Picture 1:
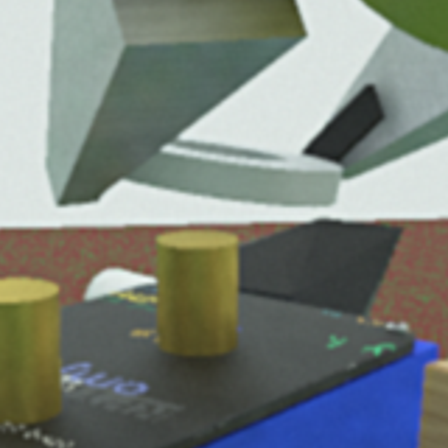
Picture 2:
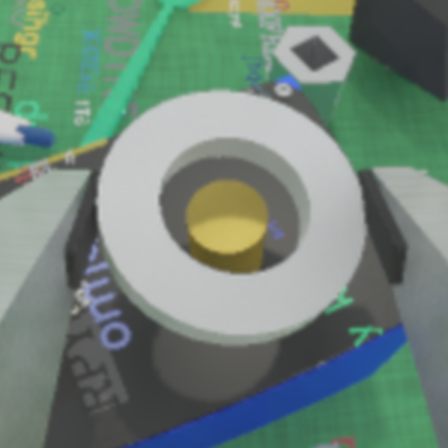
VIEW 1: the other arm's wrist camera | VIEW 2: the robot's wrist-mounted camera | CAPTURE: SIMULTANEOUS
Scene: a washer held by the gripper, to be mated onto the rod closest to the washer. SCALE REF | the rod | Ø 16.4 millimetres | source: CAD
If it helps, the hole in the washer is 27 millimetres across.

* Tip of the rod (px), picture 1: (197, 239)
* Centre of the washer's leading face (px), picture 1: (214, 184)
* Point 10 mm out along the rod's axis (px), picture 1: (197, 190)
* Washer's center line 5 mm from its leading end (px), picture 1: (218, 159)
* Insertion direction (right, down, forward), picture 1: [0.01, 0.97, 0.24]
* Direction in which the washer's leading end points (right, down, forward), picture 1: [-0.14, 0.97, 0.18]
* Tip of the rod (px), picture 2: (227, 215)
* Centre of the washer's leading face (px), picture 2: (228, 219)
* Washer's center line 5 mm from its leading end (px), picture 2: (234, 207)
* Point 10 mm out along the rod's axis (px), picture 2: (227, 192)
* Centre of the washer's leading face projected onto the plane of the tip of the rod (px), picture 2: (228, 245)
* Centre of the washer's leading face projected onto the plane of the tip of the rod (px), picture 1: (214, 245)

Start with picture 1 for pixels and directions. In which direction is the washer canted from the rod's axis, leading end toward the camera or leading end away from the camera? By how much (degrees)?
Toward, 4 deg

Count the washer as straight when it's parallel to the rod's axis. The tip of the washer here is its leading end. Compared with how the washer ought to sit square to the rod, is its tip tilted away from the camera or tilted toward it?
Toward it

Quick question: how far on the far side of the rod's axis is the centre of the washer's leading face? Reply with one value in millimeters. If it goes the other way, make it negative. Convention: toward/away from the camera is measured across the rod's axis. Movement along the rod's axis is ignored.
-5.9

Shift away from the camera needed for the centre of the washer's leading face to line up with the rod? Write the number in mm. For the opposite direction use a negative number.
5.9

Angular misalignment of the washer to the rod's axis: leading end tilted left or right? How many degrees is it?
Left, 9 deg

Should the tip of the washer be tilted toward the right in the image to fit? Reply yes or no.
yes

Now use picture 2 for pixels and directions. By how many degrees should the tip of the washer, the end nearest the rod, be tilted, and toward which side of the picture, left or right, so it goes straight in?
10° to the right
